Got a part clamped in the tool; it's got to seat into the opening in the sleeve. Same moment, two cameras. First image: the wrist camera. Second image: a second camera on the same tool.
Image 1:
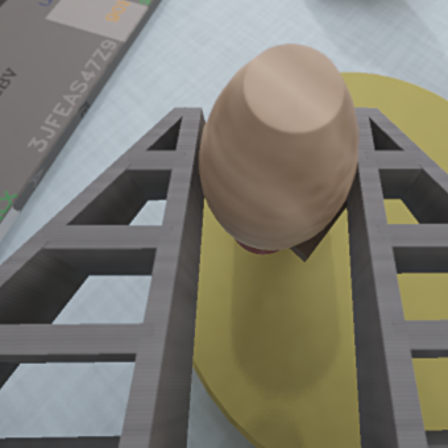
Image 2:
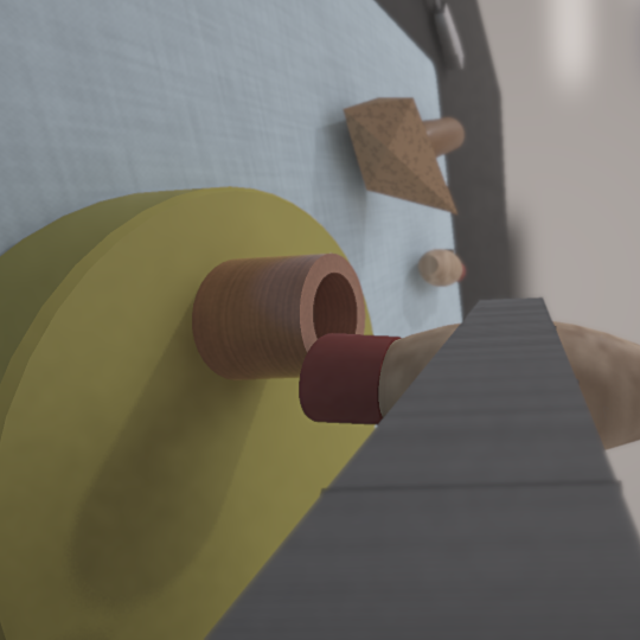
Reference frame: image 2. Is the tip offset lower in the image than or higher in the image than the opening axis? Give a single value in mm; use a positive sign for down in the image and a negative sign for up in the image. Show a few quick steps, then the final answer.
Tip at [322, 376], opening at [337, 314]
Gap along the axis ≈ 3.5 mm
Pushed straight in, it lands at [303, 377]
Its miss has a component of 61.4 px down in the image
Scale that way ≈ 5.34 px/mm
Offset = 61.4 / 5.34 = 11.5 mm
=> 11.5
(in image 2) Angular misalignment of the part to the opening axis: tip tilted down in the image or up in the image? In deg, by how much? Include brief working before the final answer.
Tip at [322, 376]
50 mm back along its center line: [611, 389]
If it were straight, that would be at [612, 364]
The difference has a component of 26.1 px down in the image
At about 6.03 px/mm, that's 26.1 / 6.03 = 4.3 mm
Its rear end leans asin(4.3 / 50) = 5° that way, so its tip points up in the image
=> 5° up
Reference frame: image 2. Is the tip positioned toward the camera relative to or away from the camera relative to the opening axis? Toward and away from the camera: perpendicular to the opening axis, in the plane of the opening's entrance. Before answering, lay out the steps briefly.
Image 2: tip at [322, 376], opening at [337, 314]
Image 1: tip at [263, 218], opening at [281, 157]
Let g be the gap along the axis, d the offset away from image 2's camera, and s the offset downward in image 2
s ≈ 11.5 mm
In image 2 it looks -2.5 mm out along the axis: 0.88 g + 0.48 d - 0.03 s = -2.5
In image 1 it looks -3.5 mm across the axis (right is positive): 0.86 d + 0.51 s = -3.5
Solving: g = 3.5 mm, d = -10.9 mm
=> toward
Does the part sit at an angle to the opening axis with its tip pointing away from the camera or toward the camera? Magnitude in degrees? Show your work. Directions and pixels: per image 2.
If it were straight, the part would be seen about 60° from end-on
It's seen about 63° from end-on
Its rear end leans 63 - 60 = 3° away from the camera, so its tip points toward the camera
=> 3° toward
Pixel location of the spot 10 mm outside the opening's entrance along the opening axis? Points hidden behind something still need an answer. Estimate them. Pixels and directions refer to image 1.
[281, 139]
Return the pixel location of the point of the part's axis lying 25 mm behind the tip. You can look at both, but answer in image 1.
[271, 183]
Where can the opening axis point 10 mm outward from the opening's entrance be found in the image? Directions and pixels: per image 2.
[385, 311]
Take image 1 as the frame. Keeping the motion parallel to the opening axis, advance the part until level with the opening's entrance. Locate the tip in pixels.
[263, 222]
